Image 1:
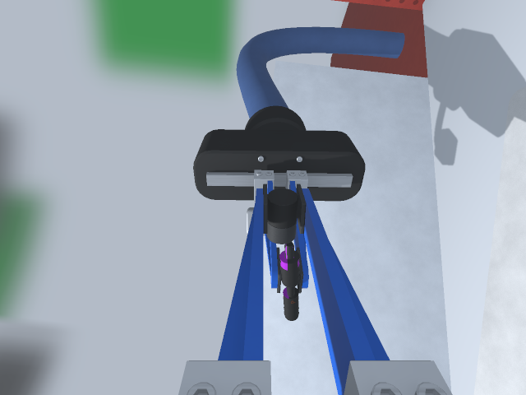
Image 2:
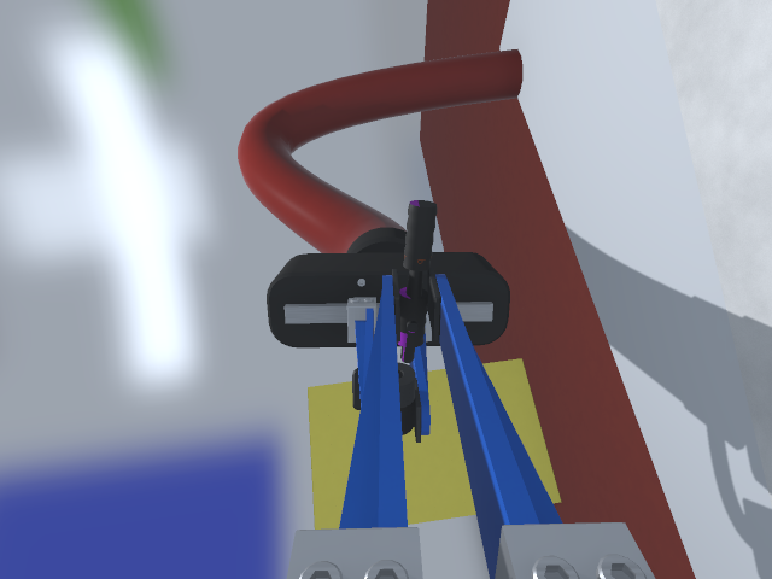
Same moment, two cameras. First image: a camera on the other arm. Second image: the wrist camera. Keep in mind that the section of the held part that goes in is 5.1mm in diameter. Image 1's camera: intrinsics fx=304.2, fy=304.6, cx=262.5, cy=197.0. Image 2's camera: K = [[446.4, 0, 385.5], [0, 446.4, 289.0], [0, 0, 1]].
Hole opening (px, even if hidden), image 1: (281, 234)
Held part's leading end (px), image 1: (289, 243)
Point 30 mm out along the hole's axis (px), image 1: (279, 274)
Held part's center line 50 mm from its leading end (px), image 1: (291, 304)
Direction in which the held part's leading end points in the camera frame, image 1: [-0.07, -0.84, -0.54]
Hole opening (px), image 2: (395, 373)
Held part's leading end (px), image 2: (406, 360)
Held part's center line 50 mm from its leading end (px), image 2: (420, 233)
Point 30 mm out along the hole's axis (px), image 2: (395, 303)
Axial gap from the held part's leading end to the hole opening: 5 mm
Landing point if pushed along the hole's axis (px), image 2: (406, 370)
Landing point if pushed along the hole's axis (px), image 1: (289, 236)
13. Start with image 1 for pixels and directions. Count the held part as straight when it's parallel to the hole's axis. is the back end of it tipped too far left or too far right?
right
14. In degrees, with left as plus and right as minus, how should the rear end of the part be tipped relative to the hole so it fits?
+4°
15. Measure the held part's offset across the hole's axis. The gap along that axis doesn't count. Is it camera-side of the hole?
Yes.
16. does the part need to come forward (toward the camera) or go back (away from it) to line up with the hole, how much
back, 1 mm
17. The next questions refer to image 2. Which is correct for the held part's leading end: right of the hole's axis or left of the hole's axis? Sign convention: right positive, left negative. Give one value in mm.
4
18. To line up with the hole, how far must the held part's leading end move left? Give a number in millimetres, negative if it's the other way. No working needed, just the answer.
4
